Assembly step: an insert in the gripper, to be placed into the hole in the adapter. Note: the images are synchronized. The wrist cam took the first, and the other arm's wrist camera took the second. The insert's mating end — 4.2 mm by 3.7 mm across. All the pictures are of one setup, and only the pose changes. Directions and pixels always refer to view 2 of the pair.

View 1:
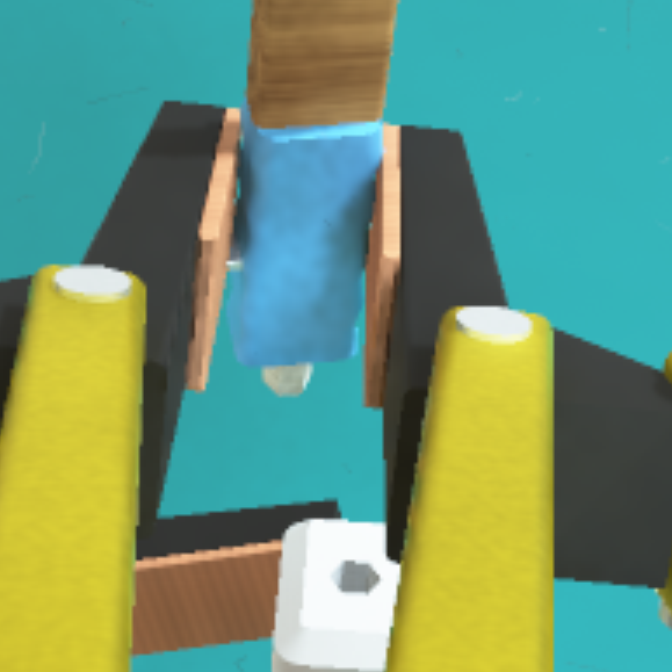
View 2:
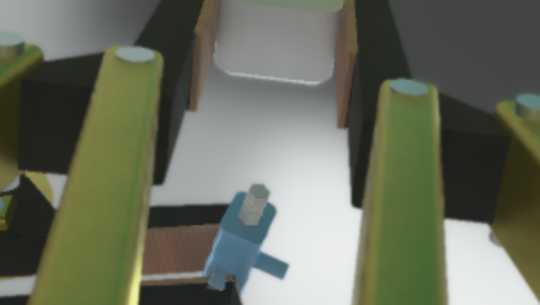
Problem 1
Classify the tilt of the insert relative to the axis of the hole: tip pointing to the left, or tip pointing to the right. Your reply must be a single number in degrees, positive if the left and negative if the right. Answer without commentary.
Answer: -10

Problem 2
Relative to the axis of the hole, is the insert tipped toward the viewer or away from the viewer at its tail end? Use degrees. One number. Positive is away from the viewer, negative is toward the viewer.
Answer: 2

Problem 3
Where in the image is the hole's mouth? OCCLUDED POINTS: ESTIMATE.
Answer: (271, 61)

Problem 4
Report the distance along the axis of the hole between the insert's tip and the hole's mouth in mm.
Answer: 22.3 mm

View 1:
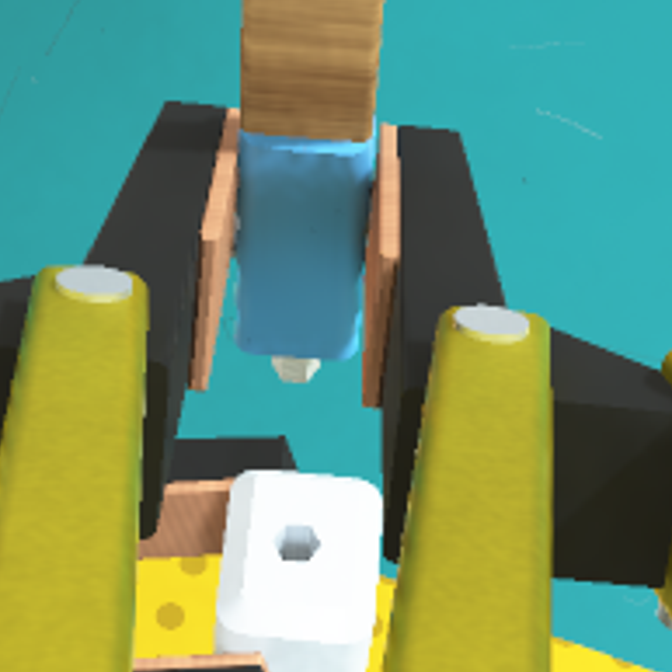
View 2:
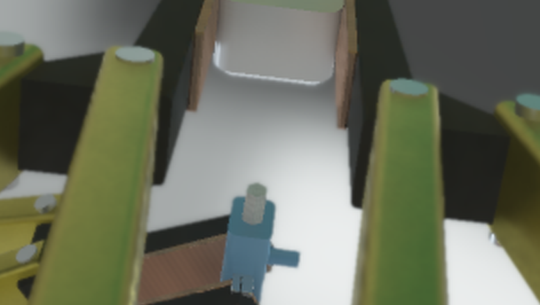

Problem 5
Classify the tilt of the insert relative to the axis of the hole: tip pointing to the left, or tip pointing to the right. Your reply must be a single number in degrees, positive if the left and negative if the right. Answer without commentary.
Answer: -2

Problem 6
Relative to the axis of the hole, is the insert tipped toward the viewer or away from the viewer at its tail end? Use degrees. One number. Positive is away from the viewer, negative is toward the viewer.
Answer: -2

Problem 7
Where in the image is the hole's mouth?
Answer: (271, 61)

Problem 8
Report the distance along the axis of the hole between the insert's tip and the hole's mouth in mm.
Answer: 27.5 mm

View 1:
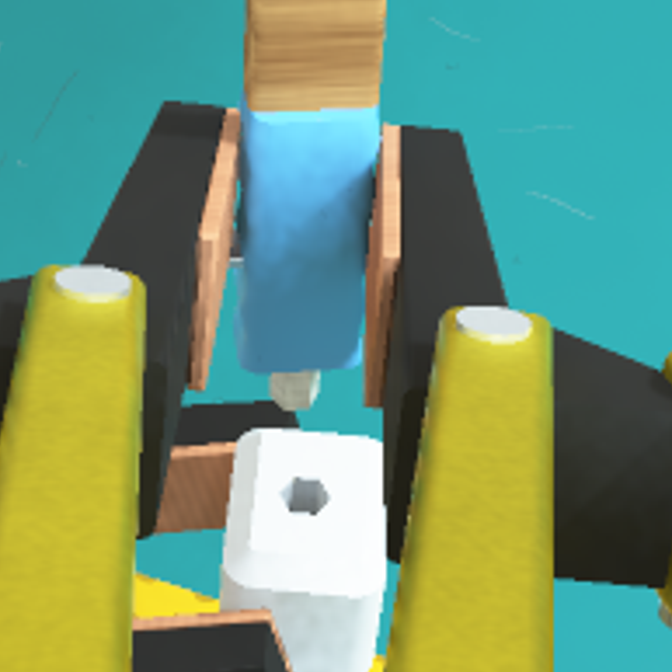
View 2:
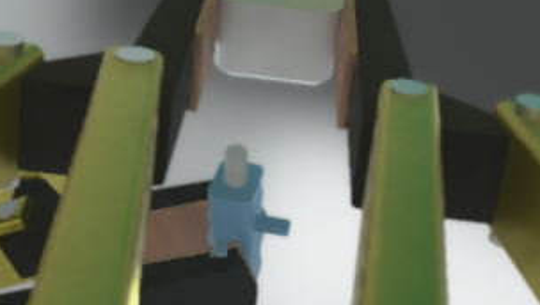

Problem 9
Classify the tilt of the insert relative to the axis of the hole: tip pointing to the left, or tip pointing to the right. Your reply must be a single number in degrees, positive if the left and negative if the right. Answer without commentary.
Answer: 5

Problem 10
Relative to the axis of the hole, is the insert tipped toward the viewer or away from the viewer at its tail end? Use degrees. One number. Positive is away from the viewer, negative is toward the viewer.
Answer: -2

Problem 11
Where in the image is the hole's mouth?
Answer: (271, 61)

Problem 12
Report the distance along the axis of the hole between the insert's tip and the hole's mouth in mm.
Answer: 18.8 mm

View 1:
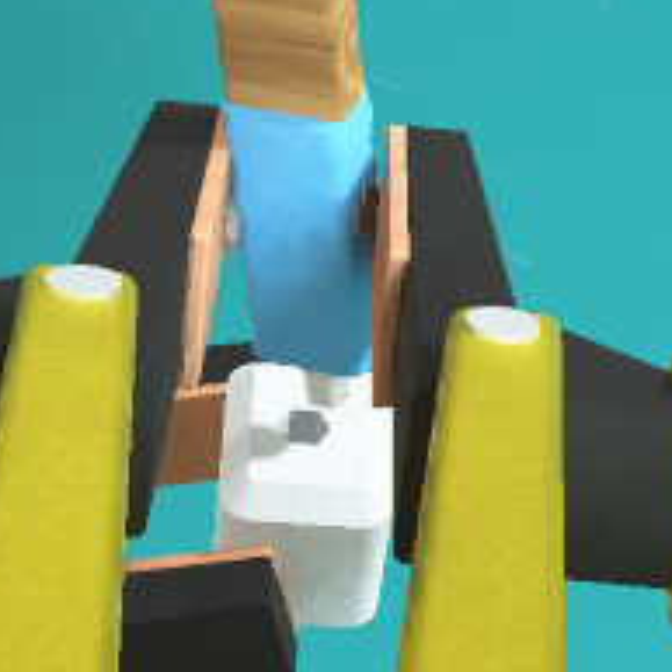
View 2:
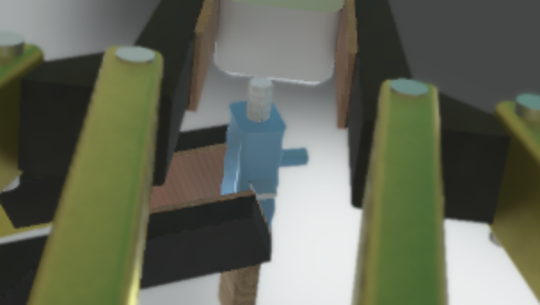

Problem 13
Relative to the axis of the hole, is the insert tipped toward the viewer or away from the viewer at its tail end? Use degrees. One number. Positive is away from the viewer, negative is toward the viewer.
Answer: -10

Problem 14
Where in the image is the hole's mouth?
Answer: (271, 61)

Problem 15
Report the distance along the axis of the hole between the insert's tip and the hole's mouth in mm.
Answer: 5.8 mm

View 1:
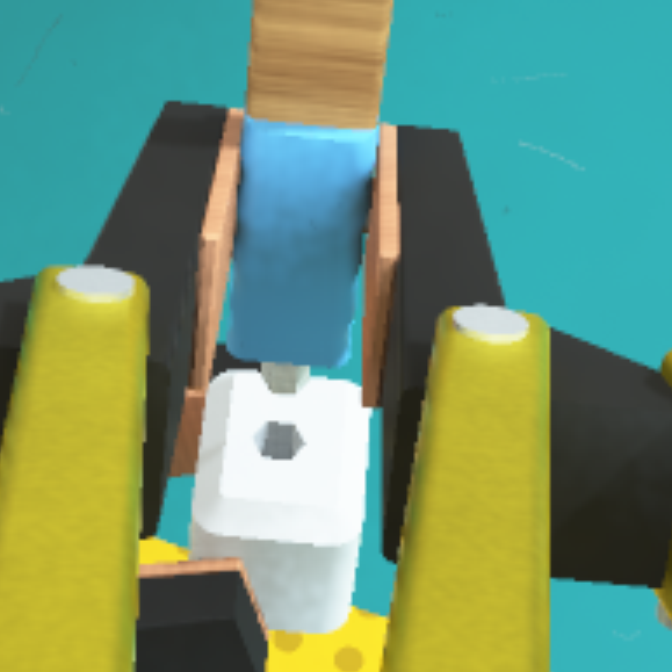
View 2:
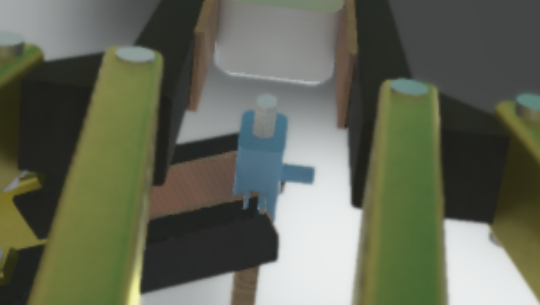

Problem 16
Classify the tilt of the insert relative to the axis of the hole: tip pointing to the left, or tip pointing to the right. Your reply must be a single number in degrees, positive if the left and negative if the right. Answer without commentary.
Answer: 0

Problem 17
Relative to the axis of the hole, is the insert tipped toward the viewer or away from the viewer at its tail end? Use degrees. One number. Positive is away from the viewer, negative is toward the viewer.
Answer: 0

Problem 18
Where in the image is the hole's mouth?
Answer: (271, 61)

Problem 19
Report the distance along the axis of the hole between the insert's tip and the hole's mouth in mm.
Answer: 8.4 mm

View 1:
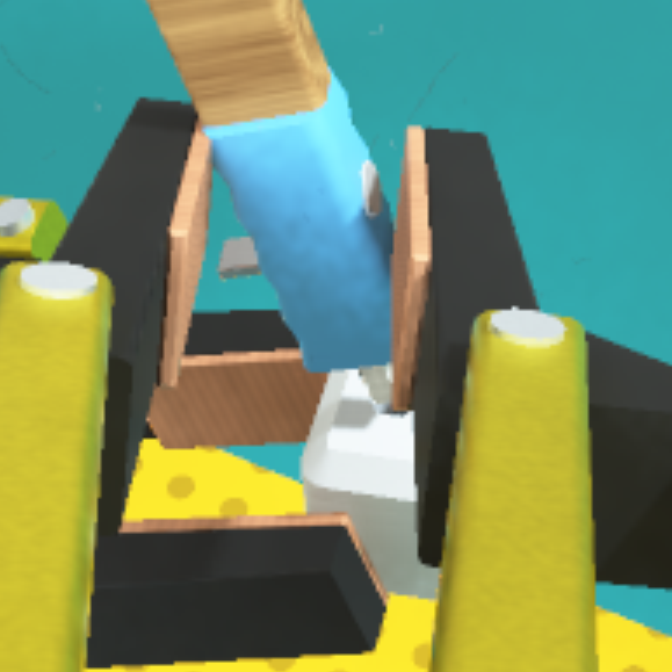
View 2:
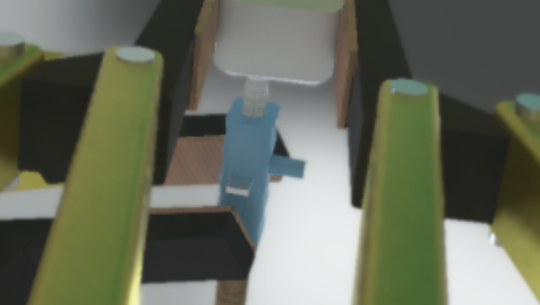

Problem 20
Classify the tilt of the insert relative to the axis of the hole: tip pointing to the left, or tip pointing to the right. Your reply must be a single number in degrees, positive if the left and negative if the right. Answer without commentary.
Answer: 0

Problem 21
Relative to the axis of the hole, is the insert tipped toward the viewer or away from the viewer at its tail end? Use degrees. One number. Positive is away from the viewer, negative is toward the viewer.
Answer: -15

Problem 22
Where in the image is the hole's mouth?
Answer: (271, 61)

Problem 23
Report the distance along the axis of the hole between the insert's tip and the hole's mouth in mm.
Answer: 3.4 mm
